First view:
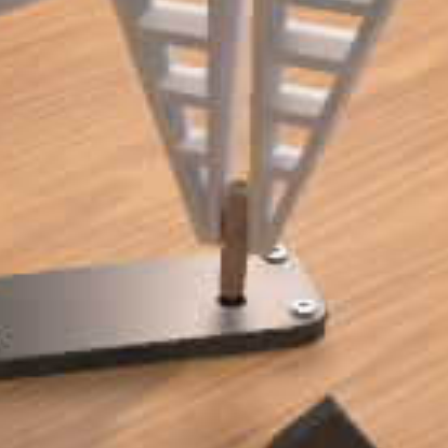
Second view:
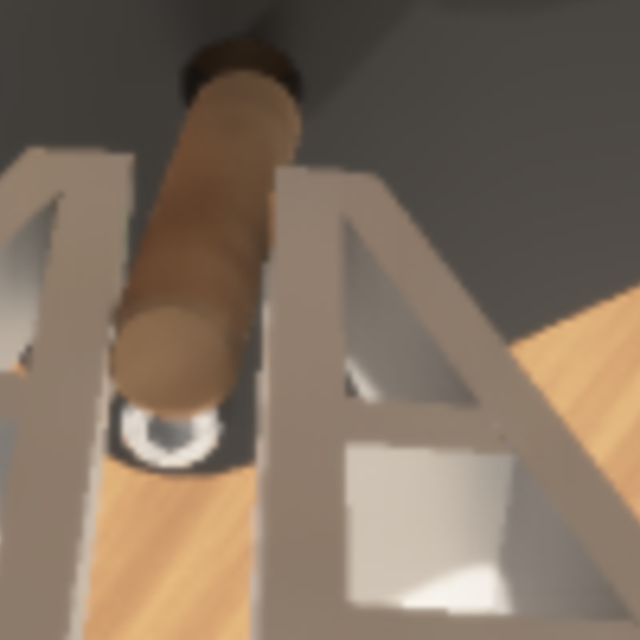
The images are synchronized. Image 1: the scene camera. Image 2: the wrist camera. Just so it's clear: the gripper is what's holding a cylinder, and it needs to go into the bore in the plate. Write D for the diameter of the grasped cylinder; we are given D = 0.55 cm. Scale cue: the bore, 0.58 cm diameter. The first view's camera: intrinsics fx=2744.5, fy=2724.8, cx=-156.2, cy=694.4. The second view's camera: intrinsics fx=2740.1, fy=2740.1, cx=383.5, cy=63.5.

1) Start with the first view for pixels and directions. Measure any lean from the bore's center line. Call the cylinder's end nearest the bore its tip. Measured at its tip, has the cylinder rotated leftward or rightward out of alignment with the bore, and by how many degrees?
Leftward, 2°

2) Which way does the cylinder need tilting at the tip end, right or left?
Right

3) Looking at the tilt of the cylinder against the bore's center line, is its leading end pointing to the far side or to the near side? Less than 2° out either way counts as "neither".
far side

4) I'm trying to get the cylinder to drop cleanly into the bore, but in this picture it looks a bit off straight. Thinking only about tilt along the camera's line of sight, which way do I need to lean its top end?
Away from the camera

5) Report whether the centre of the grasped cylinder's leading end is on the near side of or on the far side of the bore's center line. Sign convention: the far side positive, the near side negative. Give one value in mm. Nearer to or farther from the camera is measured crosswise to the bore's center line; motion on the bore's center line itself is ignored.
0.7

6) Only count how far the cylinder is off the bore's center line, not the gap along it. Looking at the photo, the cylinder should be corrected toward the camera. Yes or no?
Yes

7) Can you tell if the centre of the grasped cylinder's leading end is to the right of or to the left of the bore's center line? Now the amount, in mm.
left, 0.1 mm
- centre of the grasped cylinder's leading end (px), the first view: [231, 290]
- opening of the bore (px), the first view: [231, 300]
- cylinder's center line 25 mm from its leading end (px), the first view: [239, 198]
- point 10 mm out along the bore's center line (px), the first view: [233, 258]
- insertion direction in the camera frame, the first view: [0.05, 0.78, 0.63]
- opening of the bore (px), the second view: [240, 90]
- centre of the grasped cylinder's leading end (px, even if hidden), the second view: [245, 121]
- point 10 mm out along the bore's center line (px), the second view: [233, 197]
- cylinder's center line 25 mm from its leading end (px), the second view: [180, 330]
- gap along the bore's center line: 2.0 mm
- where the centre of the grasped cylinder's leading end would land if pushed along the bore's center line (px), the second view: [246, 101]
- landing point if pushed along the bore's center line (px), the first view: [231, 298]
